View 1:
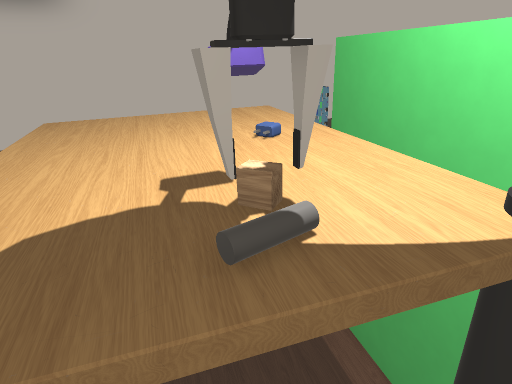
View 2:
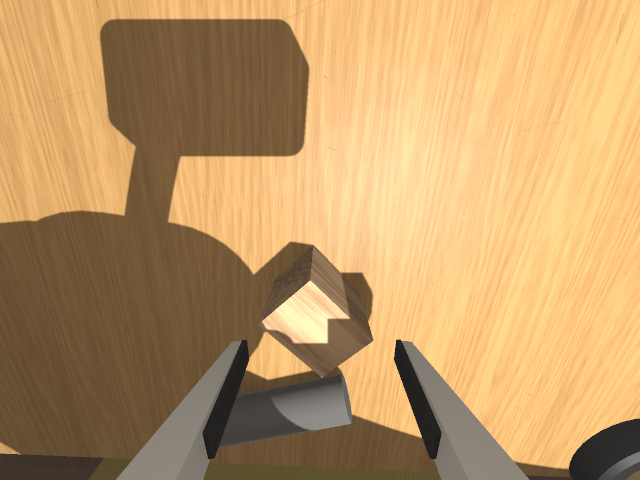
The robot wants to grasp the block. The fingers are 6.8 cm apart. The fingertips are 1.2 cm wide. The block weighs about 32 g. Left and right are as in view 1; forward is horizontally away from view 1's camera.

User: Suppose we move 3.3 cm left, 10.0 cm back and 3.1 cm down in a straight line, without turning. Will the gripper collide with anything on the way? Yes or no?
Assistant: Yes
